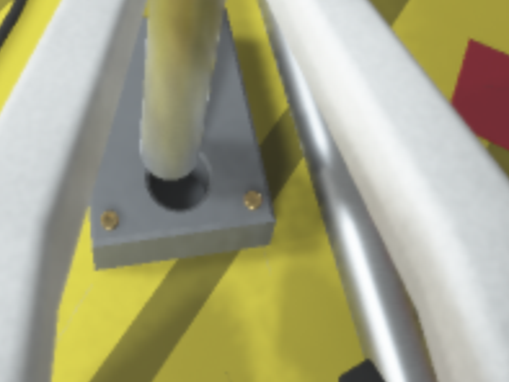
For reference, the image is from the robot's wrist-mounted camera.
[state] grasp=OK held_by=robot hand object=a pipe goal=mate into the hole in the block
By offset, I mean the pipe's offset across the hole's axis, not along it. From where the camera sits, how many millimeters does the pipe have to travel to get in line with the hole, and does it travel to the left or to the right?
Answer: 3 mm, to the right
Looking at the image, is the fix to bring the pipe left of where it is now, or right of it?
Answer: The fix is to bring it right.
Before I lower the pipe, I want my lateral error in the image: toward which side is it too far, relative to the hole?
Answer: The left.
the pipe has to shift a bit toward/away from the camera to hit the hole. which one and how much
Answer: toward, 3 mm
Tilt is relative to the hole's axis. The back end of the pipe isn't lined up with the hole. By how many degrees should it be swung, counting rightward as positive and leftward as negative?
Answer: -2°
